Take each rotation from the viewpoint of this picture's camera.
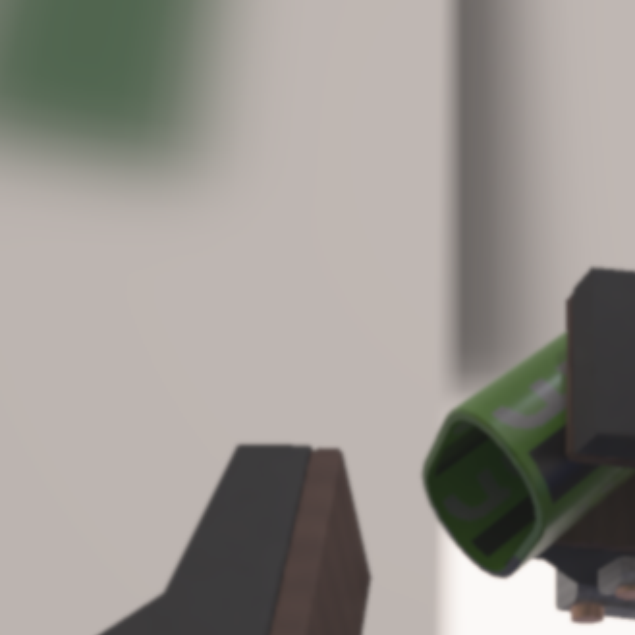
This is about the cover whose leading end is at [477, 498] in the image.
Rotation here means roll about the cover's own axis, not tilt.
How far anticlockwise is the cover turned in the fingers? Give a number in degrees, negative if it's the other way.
7
